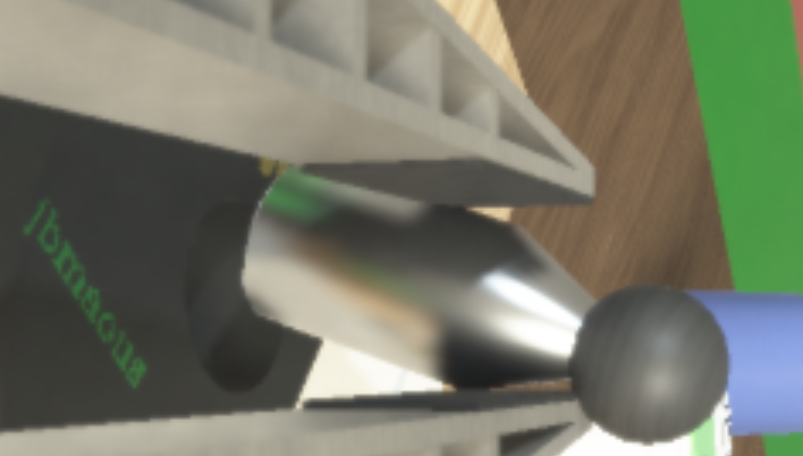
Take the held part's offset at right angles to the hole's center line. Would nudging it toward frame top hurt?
Yes
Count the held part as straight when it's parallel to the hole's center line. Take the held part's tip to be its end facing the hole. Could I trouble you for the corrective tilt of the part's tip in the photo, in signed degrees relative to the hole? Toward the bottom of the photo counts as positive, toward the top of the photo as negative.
+19°
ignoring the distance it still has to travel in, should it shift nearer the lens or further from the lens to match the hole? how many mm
further from the lens, 1 mm
